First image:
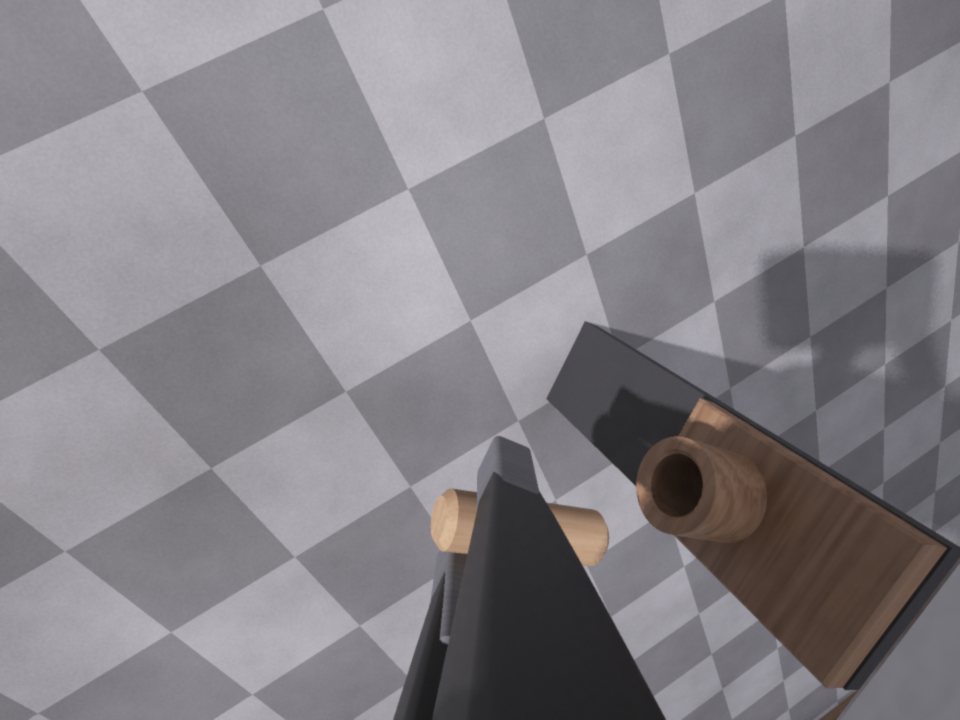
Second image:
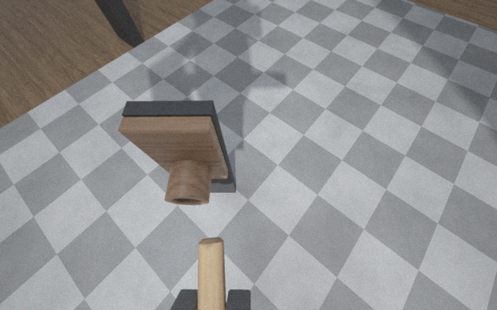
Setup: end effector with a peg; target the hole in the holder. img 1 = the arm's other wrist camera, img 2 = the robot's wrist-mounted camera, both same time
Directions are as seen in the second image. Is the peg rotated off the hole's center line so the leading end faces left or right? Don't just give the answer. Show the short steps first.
Leading end at (211, 238)
20 mm back along its center line: (211, 294)
If it were straight, that would be at (206, 296)
The difference has a component of 5.6 px right
At about 2.64 px/mm, that's 5.6 / 2.64 = 2.1 mm
Its tail end leans asin(2.1 / 20) = 6° that way, so its leading end points left
Answer: left
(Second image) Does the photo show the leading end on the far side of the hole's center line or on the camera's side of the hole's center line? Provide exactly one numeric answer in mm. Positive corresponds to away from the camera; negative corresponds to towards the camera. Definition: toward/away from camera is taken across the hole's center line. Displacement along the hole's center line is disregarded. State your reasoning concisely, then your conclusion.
The second image: leading end at (211, 238), hole at (187, 201)
The first image: leading end at (597, 538), hole at (673, 484)
Let g be the gap along the axis, d the offset away from the second image's camera, and s the offset to the right in the second image
s ≈ 12.1 mm
In the second image it looks 14.6 mm out along the axis: 0.98 g + 0.17 d - 0.01 s = 14.6
In the first image it looks 13.6 mm across the axis (down is positive): -0.64 d + 0.77 s = 13.6
Solving: g = 16.2 mm, d = -6.7 mm
Answer: -6.7
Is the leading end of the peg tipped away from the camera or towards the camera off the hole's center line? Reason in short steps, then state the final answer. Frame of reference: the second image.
Leading end at (211, 238)
20 mm back along its center line: (211, 294)
If it were straight, that would be at (206, 296)
The difference has a component of 1.1 px away from the camera
At about 0.7 px/mm, that's 1.1 / 0.7 = 1.6 mm
Its tail end leans asin(1.6 / 20) = 5° that way, so its leading end points towards the camera
Answer: towards
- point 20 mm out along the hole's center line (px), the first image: (604, 468)
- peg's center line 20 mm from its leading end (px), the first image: (508, 526)
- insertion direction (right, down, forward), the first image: [0.84, 0.26, 0.48]
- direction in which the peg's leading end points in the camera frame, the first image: [0.90, 0.23, 0.37]
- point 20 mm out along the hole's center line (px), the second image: (180, 248)
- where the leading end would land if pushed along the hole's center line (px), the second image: (214, 200)
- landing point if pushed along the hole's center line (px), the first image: (652, 545)
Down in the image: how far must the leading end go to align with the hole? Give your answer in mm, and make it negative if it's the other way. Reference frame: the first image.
-13.3
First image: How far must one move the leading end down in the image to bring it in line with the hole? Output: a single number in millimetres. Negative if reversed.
-13.3
